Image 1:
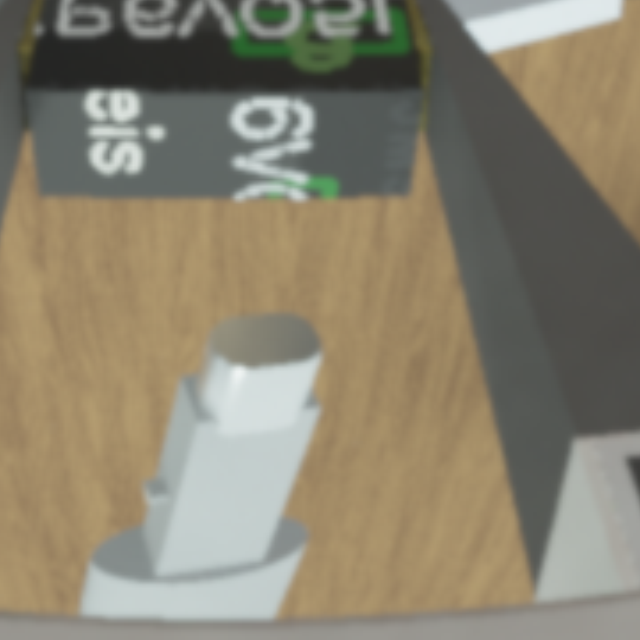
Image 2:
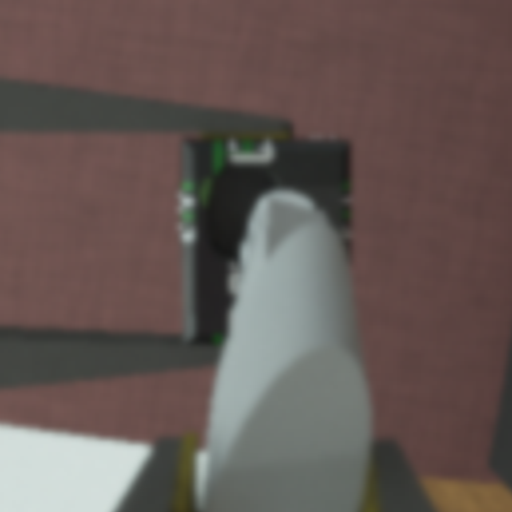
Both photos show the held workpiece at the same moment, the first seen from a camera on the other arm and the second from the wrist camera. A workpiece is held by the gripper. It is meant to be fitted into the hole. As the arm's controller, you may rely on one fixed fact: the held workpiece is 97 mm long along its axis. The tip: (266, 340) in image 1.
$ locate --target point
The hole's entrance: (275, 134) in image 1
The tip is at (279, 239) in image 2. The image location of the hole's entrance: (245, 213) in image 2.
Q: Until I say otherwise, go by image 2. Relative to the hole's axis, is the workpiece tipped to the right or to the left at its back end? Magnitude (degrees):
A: left, 6°
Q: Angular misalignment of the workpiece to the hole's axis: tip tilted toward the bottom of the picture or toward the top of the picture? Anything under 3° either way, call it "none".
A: up
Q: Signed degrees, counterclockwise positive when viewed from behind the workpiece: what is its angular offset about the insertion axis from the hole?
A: -16
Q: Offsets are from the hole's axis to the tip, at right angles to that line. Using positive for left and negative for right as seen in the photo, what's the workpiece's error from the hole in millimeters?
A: -2 mm
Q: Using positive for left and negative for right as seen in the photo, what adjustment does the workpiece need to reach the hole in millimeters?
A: +2 mm
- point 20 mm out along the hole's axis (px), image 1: (271, 247)
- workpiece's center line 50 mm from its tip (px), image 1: (208, 529)
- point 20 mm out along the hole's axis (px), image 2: (253, 224)
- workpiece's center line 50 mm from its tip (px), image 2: (278, 349)
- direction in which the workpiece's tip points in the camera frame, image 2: [0.00, -0.22, 0.97]
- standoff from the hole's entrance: 43 mm
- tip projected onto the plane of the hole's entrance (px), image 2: (257, 213)
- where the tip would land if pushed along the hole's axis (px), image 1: (274, 120)
